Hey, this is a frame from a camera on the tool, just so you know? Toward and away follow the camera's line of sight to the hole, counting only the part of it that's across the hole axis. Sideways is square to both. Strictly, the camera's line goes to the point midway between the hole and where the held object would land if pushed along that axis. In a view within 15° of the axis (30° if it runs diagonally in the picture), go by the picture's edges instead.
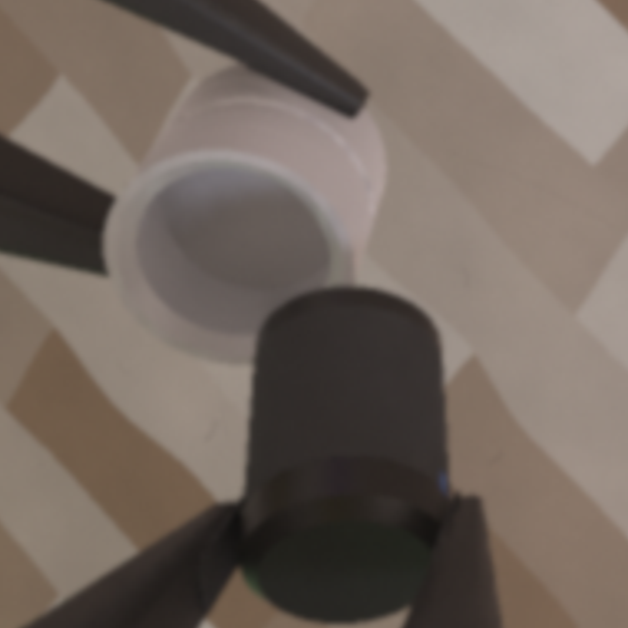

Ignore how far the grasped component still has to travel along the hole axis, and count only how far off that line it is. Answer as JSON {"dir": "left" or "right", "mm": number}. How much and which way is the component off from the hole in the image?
{"dir": "right", "mm": 17.4}

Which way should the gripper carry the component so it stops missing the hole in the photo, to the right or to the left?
It should carry it to the left.

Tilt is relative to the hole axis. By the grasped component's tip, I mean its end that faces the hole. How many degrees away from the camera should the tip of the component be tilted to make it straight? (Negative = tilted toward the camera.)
12°

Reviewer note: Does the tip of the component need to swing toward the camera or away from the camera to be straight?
The tip needs to swing 12° away from the camera.

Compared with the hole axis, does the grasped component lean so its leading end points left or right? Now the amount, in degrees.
Left, 12 degrees

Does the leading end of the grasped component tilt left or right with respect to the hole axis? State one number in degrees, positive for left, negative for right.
12
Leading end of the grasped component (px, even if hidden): (349, 340)
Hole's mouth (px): (230, 261)
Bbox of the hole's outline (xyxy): [132, 175, 328, 343]
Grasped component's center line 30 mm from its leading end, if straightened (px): (310, 476)
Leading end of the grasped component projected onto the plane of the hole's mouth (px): (357, 313)
